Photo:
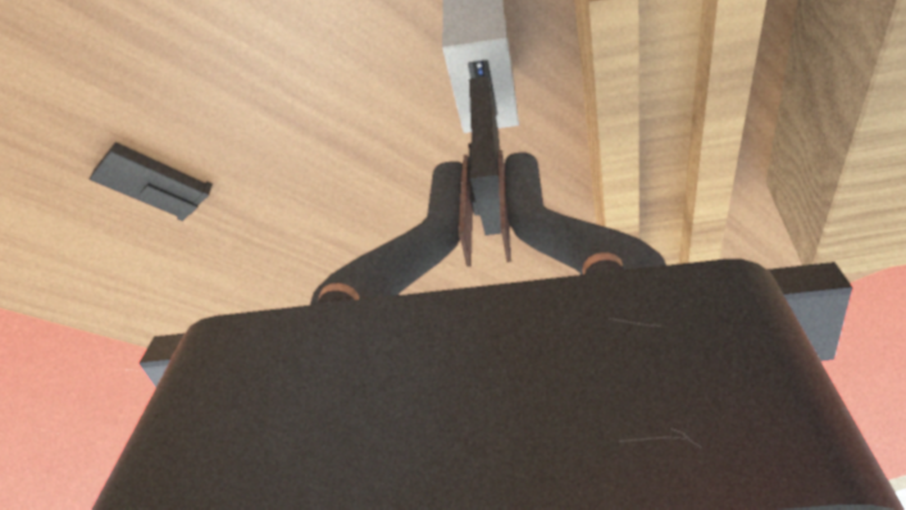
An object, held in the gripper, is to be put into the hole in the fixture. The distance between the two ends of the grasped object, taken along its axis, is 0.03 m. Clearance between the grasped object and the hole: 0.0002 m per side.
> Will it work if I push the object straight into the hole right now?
Yes. It's lined up and straight, so guide it straight in.

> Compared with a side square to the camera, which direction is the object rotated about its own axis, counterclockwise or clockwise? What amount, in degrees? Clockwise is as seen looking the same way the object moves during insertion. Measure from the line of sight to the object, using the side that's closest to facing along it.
6 degrees counterclockwise

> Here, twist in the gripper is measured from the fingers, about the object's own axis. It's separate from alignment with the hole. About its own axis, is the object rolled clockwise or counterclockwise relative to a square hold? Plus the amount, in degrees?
0 degrees
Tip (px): (484, 105)
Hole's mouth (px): (483, 90)
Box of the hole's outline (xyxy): [466, 58, 498, 118]
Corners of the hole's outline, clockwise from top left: (466, 62), (488, 58), (498, 115), (478, 118)
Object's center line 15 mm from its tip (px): (487, 153)
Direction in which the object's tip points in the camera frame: [-0.04, -0.76, 0.64]
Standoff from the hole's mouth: 5.2 mm
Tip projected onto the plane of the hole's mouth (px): (483, 90)
